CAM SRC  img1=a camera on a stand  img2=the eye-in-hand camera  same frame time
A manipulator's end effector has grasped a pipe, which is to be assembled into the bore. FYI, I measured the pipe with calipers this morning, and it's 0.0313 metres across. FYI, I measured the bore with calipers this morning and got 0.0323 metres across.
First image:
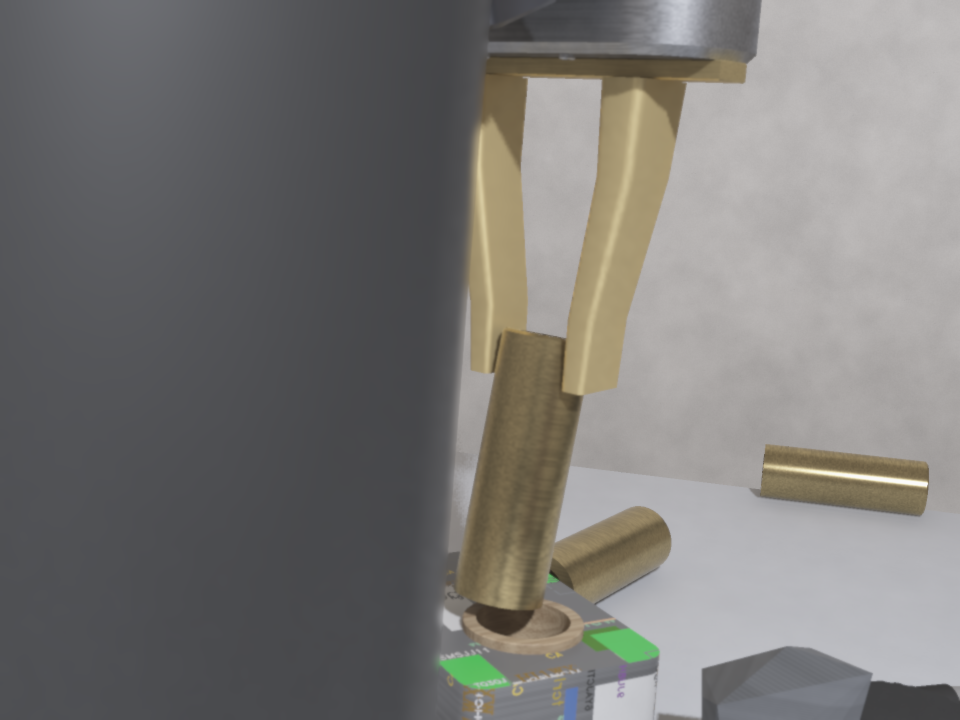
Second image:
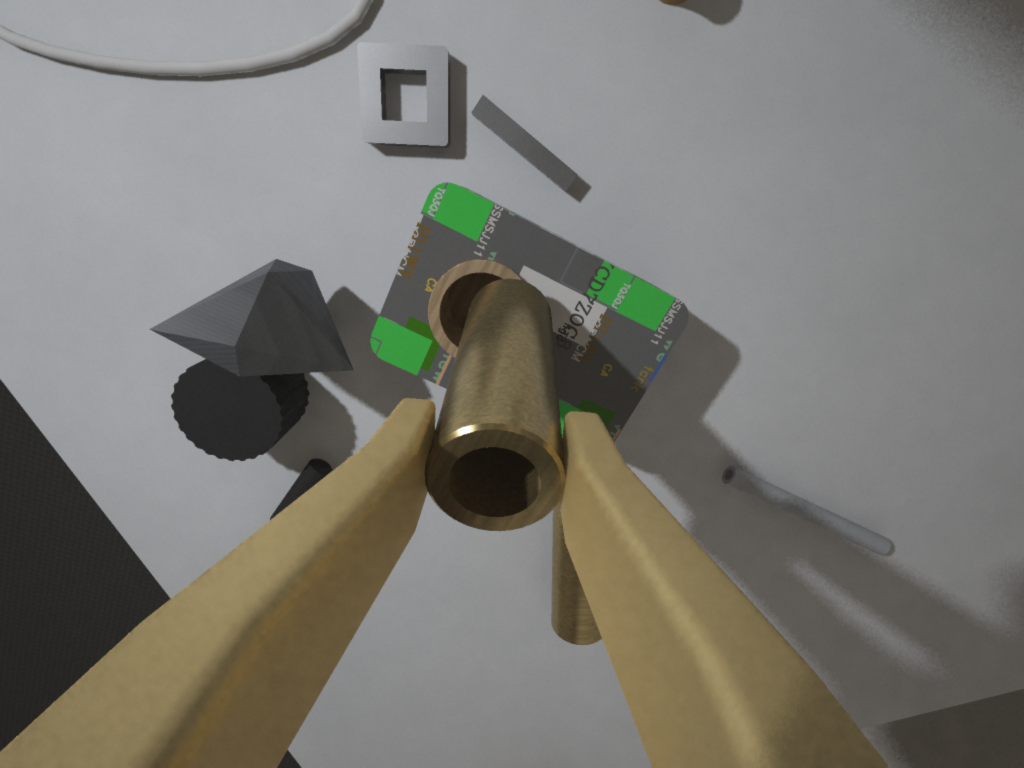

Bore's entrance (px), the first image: (523, 619)
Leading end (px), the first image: (498, 595)
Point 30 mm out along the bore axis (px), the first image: (528, 534)
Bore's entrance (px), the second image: (481, 314)
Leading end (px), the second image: (510, 318)
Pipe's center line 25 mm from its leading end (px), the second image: (507, 348)
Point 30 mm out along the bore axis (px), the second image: (475, 333)
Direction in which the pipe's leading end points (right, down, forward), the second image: [0.03, -0.51, 0.86]
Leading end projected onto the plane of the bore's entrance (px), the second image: (510, 316)
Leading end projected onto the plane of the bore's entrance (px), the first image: (497, 609)
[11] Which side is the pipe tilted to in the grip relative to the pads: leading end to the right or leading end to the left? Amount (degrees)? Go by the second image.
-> 1° right
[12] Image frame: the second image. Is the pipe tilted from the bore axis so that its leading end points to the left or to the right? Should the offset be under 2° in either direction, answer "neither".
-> neither
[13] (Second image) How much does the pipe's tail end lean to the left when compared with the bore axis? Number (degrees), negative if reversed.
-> 1
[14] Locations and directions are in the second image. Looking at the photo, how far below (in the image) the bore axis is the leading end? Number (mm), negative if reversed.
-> 0.4
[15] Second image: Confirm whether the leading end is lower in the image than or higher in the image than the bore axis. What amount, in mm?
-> 0.4 mm lower
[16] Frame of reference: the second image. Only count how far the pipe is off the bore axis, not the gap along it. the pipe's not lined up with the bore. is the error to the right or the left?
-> to the right
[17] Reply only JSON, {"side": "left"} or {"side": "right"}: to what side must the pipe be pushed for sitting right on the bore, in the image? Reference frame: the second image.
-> {"side": "left"}
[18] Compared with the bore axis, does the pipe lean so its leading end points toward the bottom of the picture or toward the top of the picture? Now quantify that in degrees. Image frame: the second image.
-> 11° up
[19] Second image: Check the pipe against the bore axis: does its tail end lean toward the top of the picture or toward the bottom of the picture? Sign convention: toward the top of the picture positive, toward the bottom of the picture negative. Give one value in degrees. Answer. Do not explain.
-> -11
